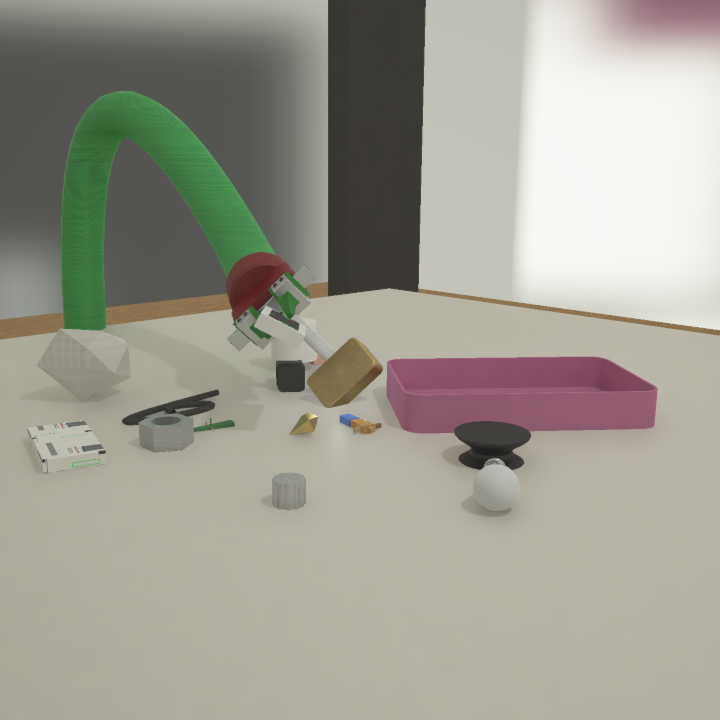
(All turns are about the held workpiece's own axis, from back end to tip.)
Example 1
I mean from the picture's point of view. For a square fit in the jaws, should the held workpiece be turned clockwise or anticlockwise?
clockwise
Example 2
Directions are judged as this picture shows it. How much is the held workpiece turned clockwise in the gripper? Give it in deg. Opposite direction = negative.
-18
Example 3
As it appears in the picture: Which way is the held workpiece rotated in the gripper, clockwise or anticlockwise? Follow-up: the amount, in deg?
anticlockwise, 18 deg
